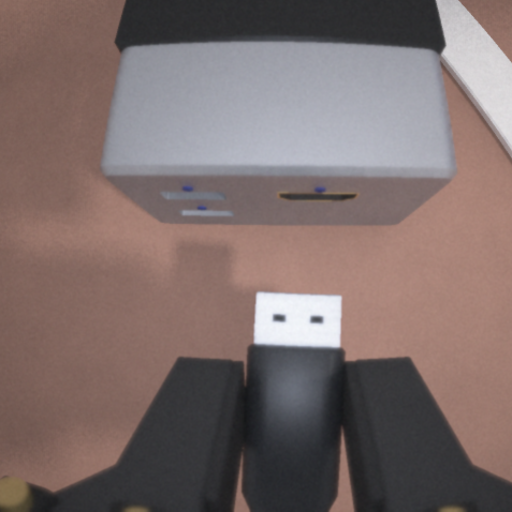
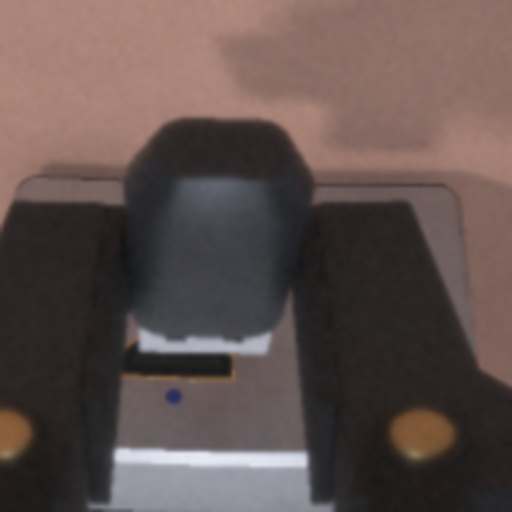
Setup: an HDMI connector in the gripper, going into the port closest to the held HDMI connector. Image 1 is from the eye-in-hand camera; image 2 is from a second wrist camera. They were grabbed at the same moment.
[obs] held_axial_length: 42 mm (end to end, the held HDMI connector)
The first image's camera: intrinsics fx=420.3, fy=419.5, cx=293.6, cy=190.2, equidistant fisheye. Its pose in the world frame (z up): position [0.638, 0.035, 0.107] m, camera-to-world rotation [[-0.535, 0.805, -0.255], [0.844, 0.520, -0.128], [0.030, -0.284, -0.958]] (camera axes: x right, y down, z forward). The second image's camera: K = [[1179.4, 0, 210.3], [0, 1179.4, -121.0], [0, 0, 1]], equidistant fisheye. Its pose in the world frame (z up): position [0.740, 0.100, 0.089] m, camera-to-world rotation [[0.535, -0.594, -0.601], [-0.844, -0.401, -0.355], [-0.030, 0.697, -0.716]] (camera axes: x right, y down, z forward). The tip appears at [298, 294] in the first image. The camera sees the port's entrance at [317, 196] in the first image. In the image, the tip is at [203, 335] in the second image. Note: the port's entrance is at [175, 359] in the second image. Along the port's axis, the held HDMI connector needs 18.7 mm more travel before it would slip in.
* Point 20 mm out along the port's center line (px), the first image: [318, 302]
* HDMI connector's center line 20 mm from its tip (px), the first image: [293, 409]
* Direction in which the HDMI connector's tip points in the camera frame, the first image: [0.04, -0.95, 0.32]
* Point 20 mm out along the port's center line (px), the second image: [171, 292]
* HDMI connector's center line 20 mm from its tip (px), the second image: [211, 260]
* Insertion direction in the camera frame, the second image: [0.00, 0.72, 0.70]
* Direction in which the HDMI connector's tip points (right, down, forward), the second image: [-0.04, 0.69, 0.72]
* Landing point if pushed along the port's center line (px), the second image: [204, 392]
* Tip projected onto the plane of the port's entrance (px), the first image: [298, 189]
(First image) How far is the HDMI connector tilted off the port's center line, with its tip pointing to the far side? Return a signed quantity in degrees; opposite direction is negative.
2
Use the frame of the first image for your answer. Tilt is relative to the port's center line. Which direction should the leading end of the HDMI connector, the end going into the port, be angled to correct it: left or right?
left
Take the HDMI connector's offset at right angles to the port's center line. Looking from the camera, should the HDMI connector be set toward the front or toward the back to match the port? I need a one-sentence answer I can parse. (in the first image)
It should be set toward the back.
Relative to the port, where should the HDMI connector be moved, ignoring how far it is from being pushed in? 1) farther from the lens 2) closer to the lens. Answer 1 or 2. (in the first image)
1
